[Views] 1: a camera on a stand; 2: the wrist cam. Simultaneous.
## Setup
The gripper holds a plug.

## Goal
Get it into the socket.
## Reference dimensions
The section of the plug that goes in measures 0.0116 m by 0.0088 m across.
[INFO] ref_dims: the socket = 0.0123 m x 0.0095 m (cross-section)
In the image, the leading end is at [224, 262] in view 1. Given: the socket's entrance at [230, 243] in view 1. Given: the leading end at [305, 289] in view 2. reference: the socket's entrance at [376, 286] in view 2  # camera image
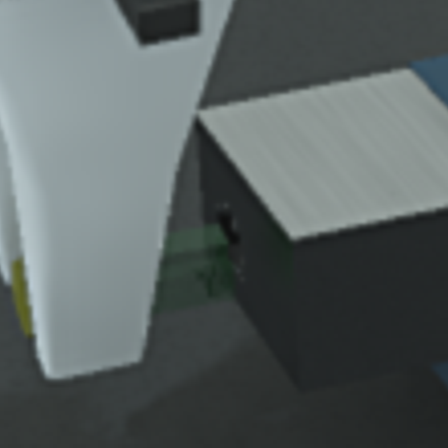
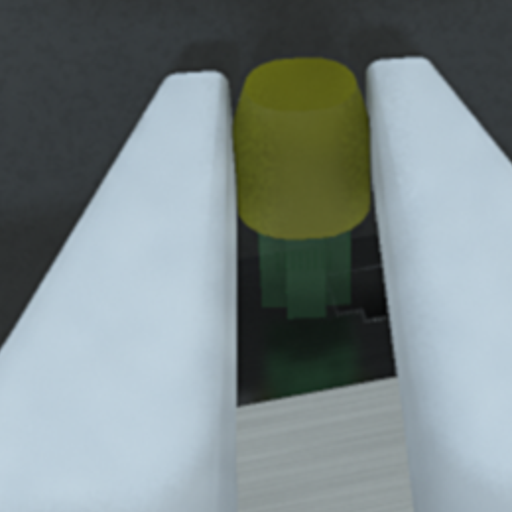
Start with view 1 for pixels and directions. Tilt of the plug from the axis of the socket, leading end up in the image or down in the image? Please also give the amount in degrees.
down, 1 deg
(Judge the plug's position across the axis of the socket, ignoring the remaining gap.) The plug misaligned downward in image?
Yes
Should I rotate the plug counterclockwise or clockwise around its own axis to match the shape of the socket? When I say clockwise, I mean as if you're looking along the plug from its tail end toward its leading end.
counterclockwise
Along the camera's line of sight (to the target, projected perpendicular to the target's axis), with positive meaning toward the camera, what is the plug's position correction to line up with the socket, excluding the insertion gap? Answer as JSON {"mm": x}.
{"mm": -10.2}
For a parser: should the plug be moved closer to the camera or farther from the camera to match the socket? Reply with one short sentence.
It should be moved farther from the camera.
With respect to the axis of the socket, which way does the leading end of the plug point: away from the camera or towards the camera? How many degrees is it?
towards, 1 deg
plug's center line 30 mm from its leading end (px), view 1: [43, 295]
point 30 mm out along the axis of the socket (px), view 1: [55, 279]
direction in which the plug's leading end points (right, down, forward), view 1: [0.98, -0.18, 0.12]
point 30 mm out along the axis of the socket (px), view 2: [372, 111]
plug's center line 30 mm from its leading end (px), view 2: [300, 109]
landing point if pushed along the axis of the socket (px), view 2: [306, 312]
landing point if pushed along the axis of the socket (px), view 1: [249, 256]
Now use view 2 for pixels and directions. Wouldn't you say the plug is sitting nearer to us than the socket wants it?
Yes
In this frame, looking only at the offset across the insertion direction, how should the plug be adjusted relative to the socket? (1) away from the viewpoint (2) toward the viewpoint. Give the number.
1
